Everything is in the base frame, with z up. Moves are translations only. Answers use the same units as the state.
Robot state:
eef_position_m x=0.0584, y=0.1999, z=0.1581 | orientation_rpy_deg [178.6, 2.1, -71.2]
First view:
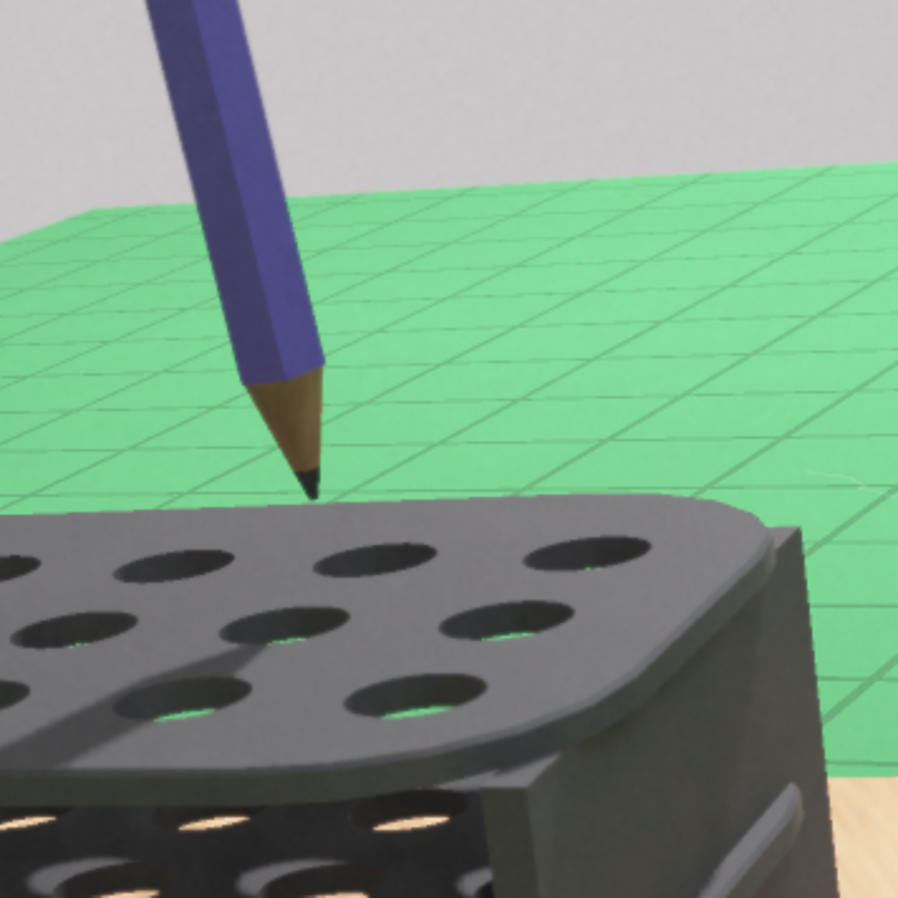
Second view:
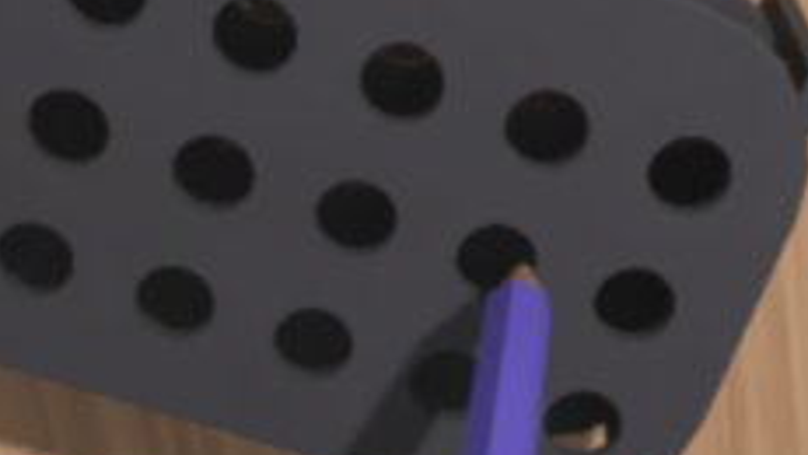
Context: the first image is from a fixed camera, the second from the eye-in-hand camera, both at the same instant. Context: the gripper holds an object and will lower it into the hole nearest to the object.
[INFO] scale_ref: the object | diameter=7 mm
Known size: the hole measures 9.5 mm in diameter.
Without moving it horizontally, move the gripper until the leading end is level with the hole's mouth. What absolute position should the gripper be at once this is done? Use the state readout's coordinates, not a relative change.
x=0.0584, y=0.1999, z=0.1501

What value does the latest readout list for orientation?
[178.6, 2.1, -71.2]
